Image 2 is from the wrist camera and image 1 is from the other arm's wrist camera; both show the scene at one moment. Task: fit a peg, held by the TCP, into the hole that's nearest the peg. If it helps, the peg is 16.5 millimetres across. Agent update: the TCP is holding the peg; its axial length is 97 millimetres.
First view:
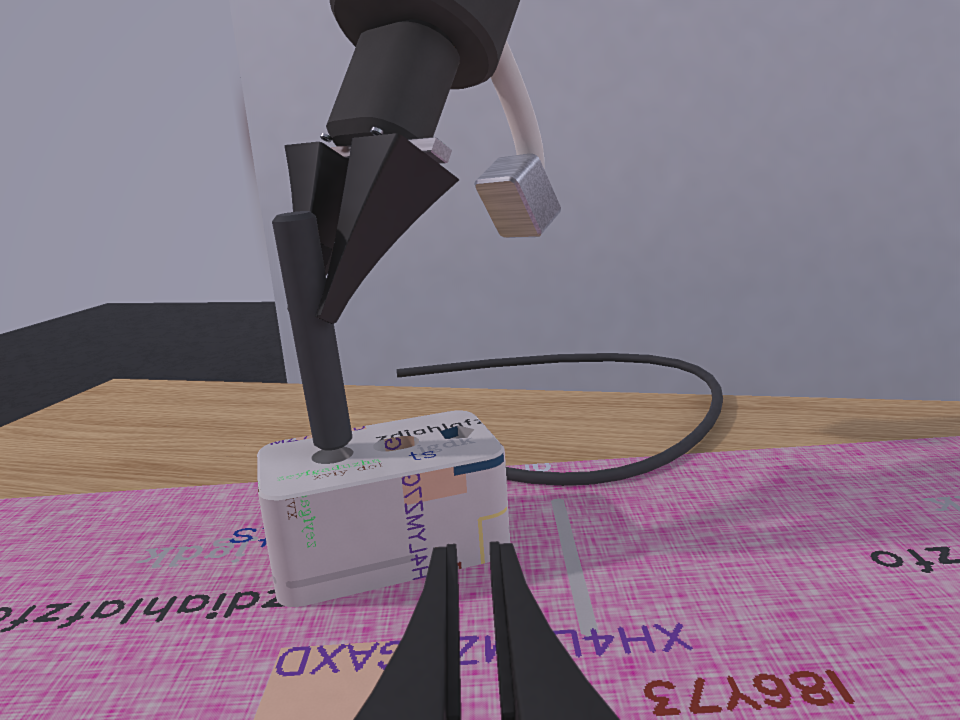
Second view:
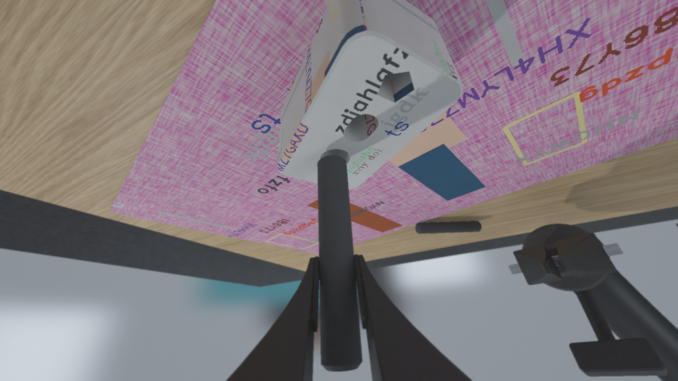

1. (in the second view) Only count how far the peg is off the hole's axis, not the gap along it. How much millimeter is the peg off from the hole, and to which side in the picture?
2.1 mm to the left
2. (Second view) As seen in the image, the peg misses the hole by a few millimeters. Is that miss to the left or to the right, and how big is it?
To the left, 2.1 mm
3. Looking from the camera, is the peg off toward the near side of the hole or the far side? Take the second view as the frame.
Near side
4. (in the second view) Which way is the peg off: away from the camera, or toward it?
toward
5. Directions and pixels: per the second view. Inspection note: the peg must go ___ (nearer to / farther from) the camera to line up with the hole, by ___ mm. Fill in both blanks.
Farther from, 2.7 mm
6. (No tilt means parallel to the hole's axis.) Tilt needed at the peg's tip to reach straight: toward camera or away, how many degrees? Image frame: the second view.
Away, 2°
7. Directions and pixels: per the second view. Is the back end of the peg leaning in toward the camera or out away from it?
away
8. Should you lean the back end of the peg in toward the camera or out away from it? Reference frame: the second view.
toward
